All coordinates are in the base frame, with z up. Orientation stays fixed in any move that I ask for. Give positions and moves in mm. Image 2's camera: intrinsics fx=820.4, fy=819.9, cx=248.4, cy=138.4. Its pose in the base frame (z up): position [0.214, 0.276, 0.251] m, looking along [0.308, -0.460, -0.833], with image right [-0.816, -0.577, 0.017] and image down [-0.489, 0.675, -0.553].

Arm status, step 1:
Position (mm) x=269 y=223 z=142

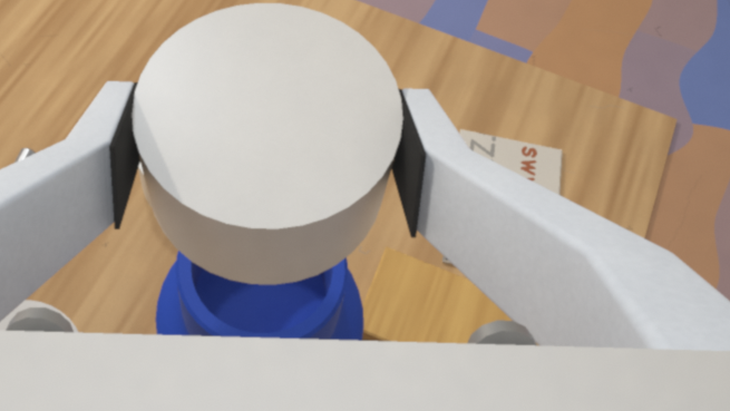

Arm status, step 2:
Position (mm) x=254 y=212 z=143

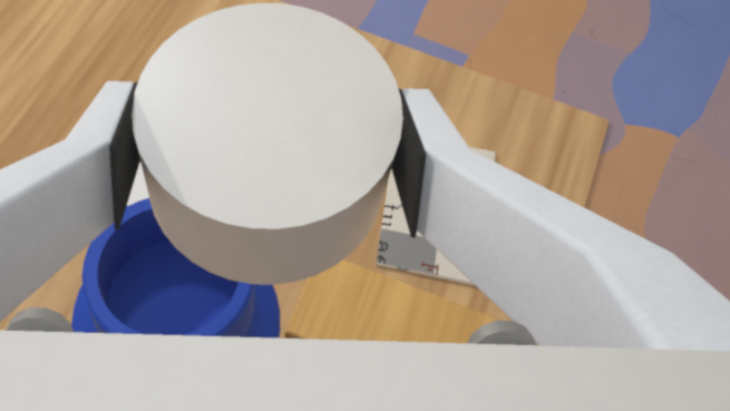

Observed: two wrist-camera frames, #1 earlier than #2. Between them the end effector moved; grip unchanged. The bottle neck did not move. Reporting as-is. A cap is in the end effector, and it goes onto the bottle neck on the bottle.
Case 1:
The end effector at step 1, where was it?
x=269 y=223 z=142
